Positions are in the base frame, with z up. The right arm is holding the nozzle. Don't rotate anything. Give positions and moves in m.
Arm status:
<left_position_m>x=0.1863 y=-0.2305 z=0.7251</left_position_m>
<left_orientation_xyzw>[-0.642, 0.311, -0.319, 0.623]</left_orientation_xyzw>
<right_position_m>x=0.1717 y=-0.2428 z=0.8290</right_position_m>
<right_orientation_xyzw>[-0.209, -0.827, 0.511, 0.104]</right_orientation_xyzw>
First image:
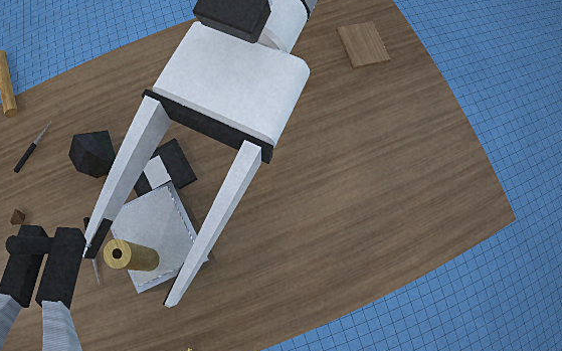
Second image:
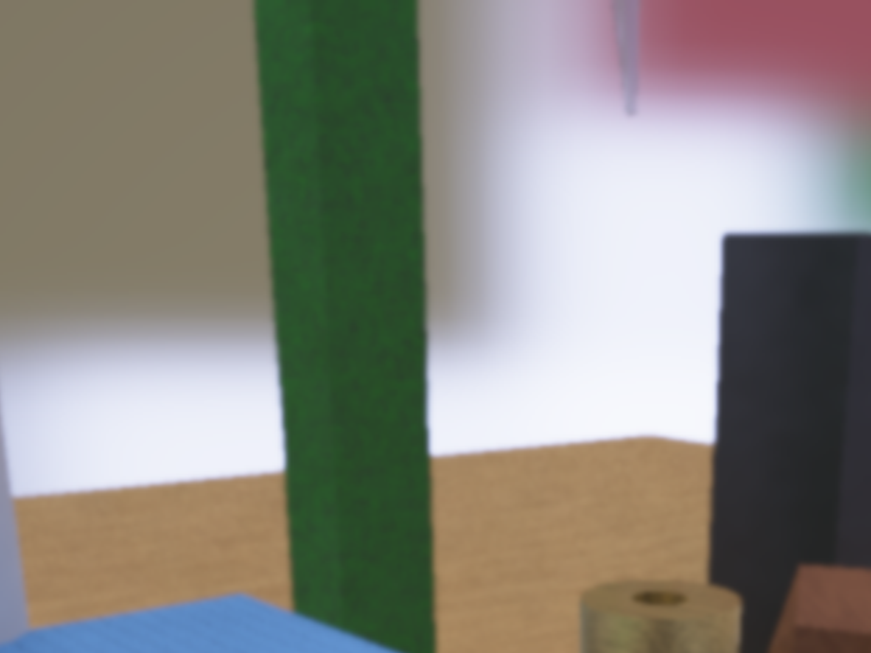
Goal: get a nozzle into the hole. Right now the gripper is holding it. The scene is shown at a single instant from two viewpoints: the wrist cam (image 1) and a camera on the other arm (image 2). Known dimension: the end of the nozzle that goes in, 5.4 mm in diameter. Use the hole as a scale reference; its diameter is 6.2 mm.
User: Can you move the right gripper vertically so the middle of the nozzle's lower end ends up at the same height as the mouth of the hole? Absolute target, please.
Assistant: x=0.1717 y=-0.2428 z=0.7822
